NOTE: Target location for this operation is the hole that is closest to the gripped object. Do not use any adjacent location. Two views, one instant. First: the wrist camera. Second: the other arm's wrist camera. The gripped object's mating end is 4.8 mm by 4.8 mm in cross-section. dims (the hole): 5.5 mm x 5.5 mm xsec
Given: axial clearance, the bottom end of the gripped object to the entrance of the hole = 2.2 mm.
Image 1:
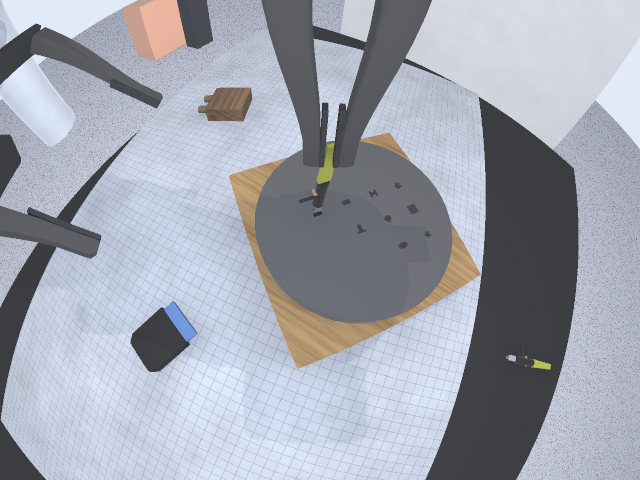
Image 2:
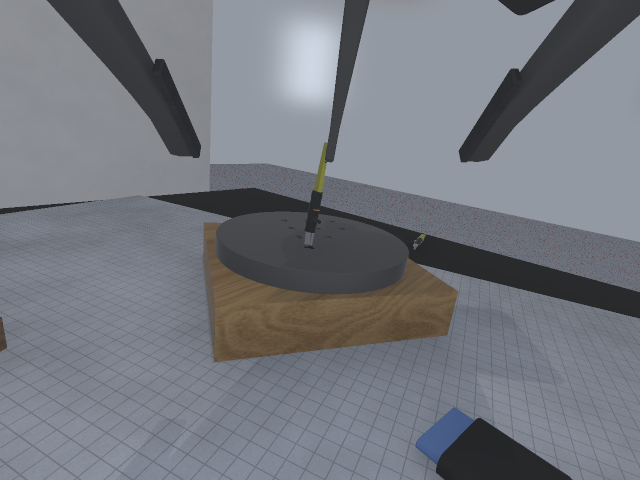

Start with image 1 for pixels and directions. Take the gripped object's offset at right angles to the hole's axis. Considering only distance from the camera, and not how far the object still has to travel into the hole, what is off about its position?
It is too far from the camera
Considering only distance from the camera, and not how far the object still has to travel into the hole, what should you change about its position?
Move it closer to the camera
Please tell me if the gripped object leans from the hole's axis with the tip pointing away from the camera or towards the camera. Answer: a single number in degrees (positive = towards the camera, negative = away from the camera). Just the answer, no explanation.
-4
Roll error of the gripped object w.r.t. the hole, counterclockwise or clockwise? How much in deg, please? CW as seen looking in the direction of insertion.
Can't tell exactly from this view: probably between 14° clockwise and 18° counterclockwise. A closer look or another angle would help.
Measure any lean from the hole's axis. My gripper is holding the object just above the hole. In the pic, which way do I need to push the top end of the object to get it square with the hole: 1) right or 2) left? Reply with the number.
2
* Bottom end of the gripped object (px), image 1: (316,208)
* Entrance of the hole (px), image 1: (316,211)
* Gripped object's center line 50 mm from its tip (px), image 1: (328,163)
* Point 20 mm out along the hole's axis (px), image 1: (319,194)
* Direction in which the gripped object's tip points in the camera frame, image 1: [-0.12, 0.37, 0.92]
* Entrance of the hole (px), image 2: (308,247)
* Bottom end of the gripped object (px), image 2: (307,244)
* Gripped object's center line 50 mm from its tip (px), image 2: (322,166)
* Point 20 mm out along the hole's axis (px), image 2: (311,217)
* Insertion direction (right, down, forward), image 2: [-0.11, 0.95, 0.30]
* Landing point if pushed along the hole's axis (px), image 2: (306,247)
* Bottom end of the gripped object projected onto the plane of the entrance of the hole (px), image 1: (316,210)
